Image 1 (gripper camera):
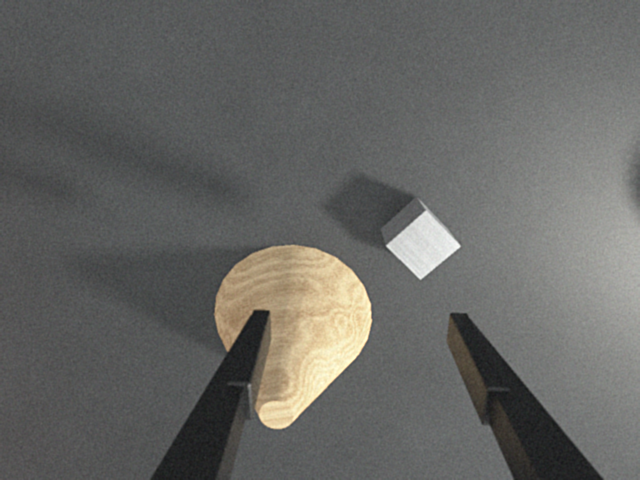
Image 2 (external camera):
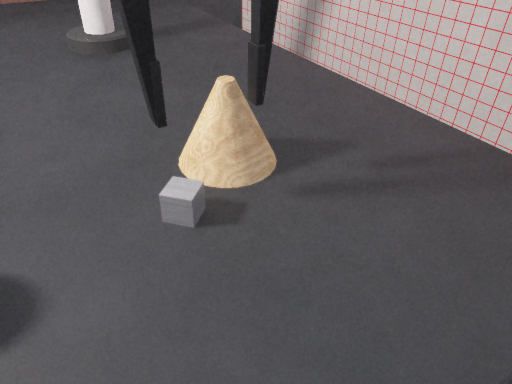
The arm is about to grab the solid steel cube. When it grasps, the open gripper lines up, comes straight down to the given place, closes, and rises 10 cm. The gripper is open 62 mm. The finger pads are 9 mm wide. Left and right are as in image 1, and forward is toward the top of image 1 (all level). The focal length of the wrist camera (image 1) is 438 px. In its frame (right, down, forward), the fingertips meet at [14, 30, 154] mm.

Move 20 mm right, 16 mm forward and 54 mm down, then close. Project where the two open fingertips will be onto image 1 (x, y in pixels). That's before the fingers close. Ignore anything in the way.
[328, 231] and [466, 232]

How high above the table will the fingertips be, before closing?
9 mm

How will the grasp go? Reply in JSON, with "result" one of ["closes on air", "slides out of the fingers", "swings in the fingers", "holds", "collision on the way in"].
{"result": "holds"}
